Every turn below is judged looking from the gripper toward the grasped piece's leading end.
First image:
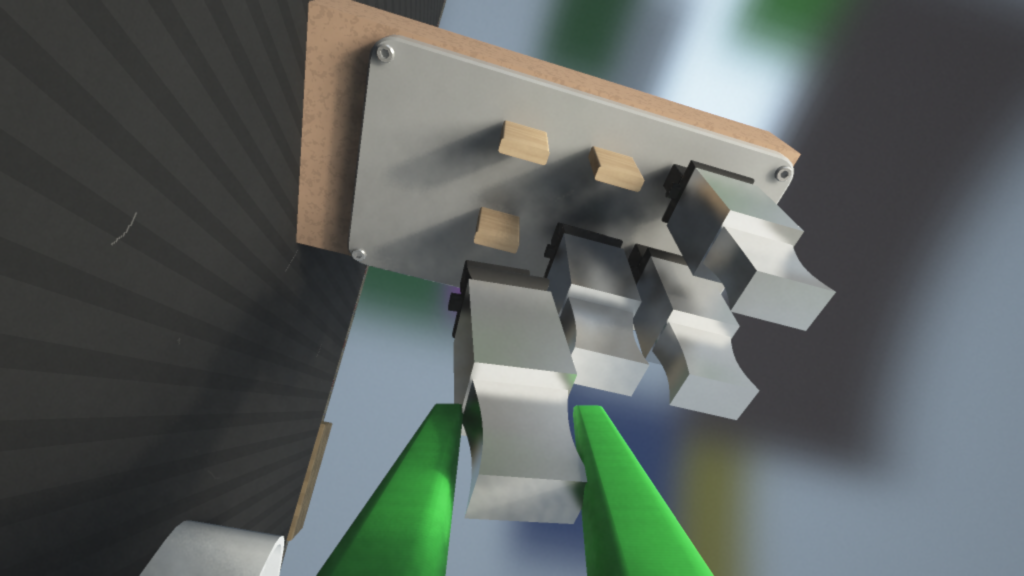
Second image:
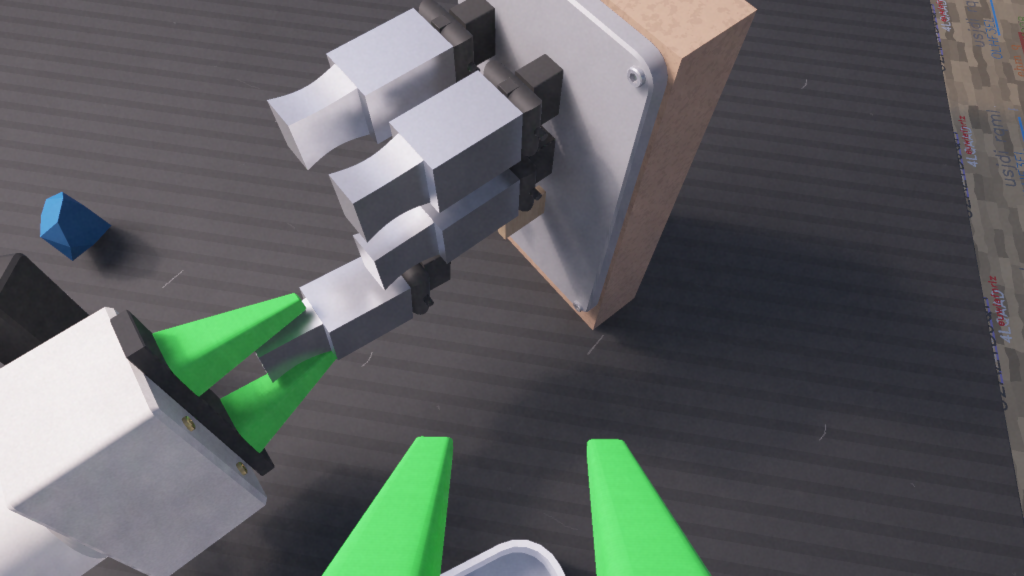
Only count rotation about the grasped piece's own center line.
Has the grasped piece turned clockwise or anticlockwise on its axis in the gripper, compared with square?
clockwise
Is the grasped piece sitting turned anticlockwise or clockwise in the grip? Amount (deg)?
clockwise, 14°
